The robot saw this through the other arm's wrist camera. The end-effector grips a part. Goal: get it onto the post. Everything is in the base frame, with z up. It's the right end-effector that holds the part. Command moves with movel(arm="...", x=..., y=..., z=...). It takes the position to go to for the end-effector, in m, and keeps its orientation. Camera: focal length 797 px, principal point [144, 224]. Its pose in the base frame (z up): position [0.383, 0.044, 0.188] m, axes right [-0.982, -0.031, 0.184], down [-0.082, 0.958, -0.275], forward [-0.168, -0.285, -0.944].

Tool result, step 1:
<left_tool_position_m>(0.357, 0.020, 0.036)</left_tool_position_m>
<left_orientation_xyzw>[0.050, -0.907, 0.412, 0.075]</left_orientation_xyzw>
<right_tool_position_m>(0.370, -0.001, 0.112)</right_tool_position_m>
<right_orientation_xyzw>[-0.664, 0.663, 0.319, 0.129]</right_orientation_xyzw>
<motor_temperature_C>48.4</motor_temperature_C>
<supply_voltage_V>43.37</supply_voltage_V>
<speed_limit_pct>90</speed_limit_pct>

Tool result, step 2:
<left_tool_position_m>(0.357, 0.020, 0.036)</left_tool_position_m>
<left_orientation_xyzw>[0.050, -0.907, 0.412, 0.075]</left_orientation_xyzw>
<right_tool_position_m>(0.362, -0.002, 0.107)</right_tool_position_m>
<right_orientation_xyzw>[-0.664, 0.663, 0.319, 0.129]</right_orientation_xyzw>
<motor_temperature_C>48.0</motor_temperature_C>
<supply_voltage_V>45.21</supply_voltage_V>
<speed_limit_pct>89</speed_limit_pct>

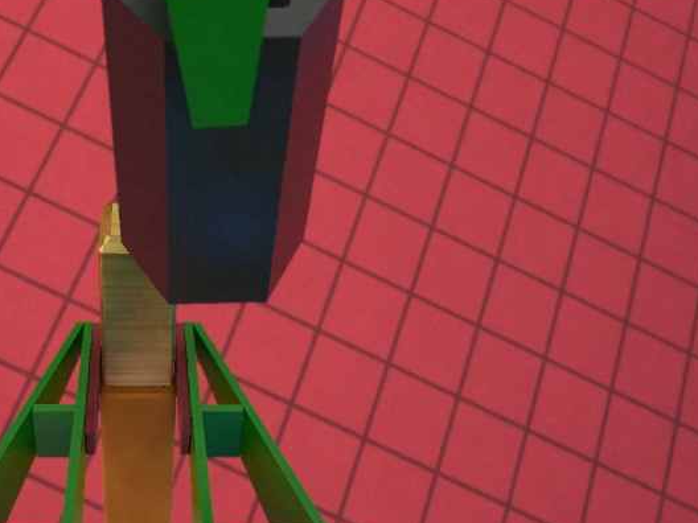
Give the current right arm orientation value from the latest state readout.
[-0.664, 0.663, 0.319, 0.129]
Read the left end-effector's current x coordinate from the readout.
0.357
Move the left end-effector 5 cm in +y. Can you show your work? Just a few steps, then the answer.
Now at (0.357, 0.020, 0.036)
Move by (0.000, 0.050, 0.000)
x: 0.357 + 0.000 = 0.357
y: 0.020 + 0.050 = 0.070
z: 0.036 + 0.000 = 0.036
Answer: movel(arm="left", x=0.357, y=0.070, z=0.036)
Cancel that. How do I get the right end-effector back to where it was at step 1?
movel(arm="right", x=0.370, y=-0.001, z=0.112)
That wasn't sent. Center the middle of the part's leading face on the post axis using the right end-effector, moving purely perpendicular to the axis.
movel(arm="right", x=0.372, y=-0.009, z=0.099)
